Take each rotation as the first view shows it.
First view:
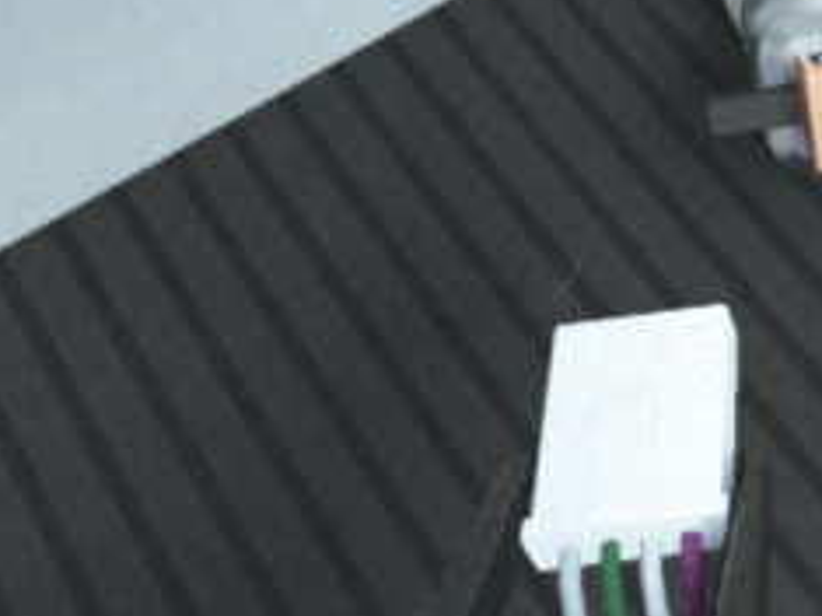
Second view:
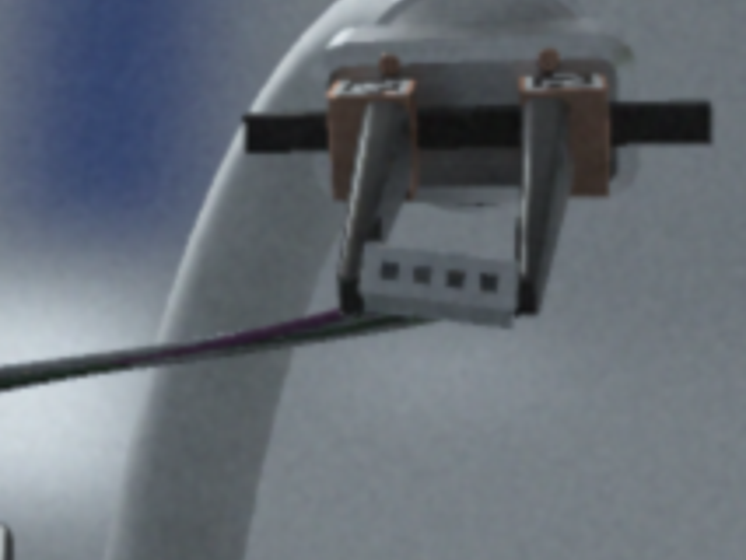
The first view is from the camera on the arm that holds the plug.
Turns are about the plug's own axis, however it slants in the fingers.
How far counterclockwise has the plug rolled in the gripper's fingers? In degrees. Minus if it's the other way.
+7
